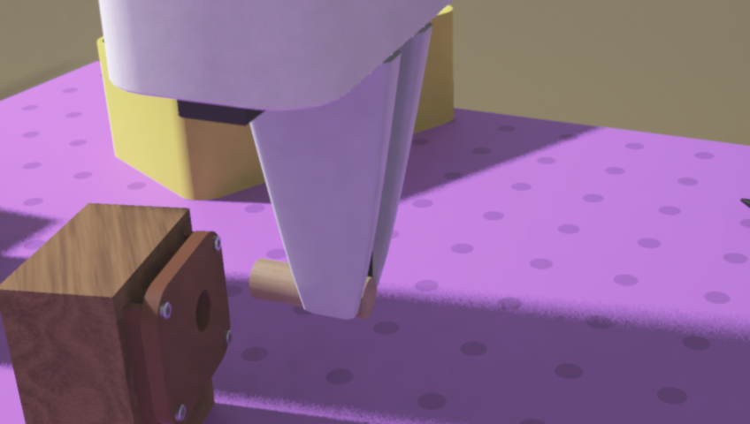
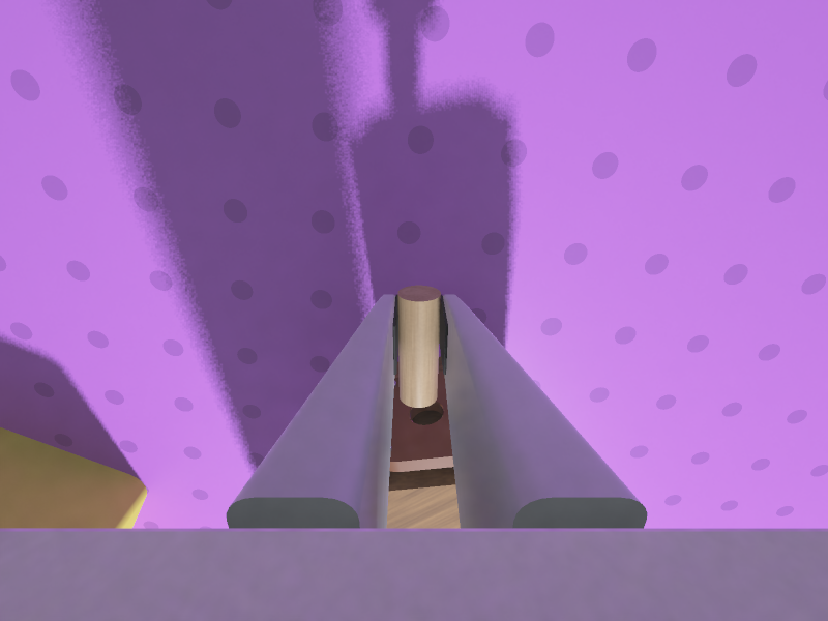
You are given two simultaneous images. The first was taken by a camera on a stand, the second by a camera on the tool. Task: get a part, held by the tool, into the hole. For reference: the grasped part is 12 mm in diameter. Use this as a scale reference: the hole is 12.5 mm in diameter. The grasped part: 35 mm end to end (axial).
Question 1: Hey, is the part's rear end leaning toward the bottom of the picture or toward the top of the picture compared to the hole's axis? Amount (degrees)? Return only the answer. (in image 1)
6° down
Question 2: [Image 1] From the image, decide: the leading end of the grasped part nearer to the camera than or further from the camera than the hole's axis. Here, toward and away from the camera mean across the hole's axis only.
Nearer
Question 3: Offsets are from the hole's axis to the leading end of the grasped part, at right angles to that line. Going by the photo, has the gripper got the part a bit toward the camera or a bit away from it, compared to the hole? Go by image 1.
A bit toward the camera, 6 mm.
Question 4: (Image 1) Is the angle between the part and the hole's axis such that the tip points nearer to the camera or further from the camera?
Further
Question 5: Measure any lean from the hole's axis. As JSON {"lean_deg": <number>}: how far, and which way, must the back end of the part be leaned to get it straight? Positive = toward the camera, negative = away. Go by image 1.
{"lean_deg": -6}
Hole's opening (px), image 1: (204, 311)
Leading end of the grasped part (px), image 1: (258, 278)
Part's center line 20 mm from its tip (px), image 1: (320, 289)
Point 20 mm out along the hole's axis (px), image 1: (267, 315)
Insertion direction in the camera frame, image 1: [-0.98, -0.05, 0.21]
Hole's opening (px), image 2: (426, 412)
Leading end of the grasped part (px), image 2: (418, 395)
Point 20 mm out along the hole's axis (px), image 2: (418, 367)
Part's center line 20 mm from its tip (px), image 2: (418, 340)
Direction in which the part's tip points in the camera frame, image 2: [0.00, 0.91, 0.42]
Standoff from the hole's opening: 18 mm
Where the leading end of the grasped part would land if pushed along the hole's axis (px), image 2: (426, 437)
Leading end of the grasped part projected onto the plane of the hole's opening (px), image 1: (199, 274)
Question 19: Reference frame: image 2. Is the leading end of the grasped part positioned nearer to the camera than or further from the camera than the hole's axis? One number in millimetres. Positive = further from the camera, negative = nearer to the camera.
-13
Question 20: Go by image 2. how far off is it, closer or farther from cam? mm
closer, 13 mm
